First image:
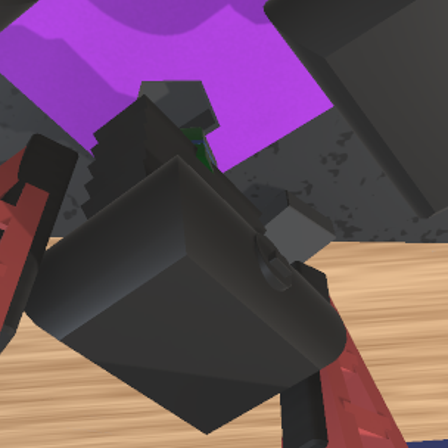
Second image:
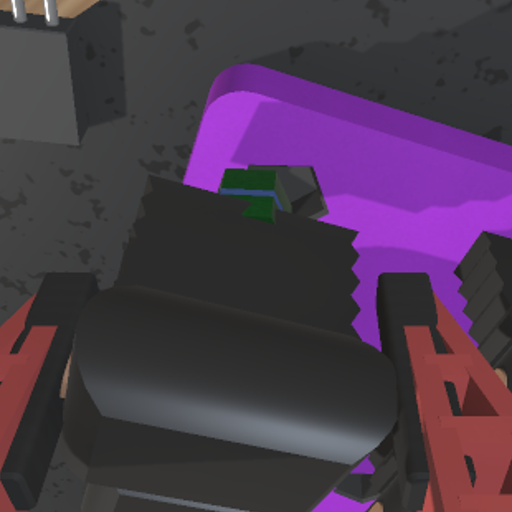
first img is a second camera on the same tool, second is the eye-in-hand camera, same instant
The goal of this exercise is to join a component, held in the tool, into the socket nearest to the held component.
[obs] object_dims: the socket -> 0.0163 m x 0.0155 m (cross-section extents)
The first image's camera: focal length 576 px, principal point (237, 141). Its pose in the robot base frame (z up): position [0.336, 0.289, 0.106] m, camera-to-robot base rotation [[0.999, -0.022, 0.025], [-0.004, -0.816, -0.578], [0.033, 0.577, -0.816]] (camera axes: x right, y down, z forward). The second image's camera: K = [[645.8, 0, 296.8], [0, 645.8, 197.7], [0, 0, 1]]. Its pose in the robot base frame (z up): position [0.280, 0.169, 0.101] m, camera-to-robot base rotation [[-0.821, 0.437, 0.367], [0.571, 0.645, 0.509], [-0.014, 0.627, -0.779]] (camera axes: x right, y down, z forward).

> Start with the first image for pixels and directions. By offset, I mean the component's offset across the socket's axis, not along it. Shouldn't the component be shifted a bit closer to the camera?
Yes
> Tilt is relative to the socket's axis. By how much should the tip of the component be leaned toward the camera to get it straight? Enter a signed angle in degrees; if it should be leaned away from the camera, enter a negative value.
4°
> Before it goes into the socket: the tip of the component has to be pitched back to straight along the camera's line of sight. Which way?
Toward the lens
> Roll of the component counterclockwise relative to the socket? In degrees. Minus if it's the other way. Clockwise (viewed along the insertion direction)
0
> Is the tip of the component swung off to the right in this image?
No.
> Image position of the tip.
(181, 153)
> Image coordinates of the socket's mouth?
(174, 114)
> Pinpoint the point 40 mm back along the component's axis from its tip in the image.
(193, 305)
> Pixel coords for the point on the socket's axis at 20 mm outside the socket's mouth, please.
(167, 178)
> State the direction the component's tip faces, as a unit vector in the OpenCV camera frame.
[-0.13, -0.52, 0.85]
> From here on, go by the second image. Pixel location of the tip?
(252, 193)
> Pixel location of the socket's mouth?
(280, 199)
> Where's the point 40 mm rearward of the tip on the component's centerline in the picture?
(220, 408)
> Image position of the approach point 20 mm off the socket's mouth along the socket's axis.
(276, 278)
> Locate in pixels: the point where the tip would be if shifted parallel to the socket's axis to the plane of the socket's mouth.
(253, 179)
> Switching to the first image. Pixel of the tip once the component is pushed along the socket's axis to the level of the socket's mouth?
(182, 141)
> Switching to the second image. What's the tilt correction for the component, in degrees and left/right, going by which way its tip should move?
2° left
